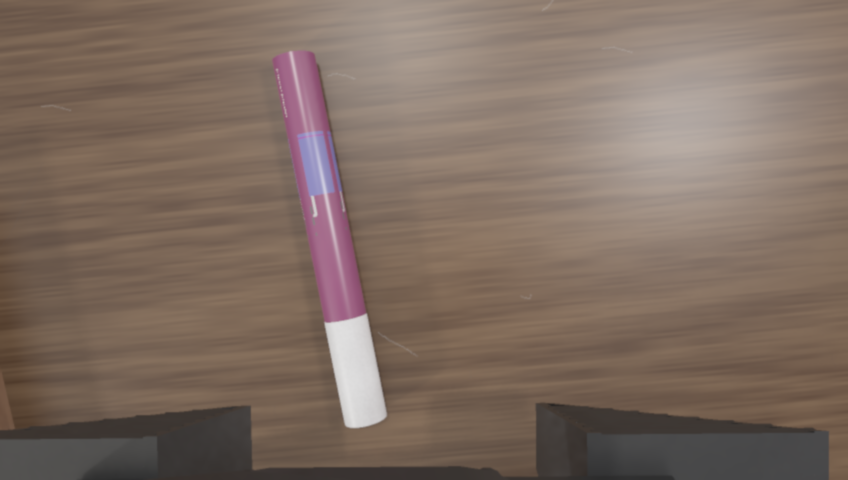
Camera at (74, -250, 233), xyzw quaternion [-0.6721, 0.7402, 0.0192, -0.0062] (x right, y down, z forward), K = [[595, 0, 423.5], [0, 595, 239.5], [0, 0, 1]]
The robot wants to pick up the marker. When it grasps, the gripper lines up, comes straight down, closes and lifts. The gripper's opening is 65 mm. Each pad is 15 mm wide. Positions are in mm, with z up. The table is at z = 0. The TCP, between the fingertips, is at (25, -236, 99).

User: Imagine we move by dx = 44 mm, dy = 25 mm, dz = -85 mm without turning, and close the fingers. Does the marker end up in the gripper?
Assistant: No.

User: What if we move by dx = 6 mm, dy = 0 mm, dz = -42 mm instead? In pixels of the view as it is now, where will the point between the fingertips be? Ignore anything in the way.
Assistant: (401, 367)

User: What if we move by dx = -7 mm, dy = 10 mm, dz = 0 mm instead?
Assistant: (354, 468)

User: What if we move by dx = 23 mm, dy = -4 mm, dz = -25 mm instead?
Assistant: (407, 317)
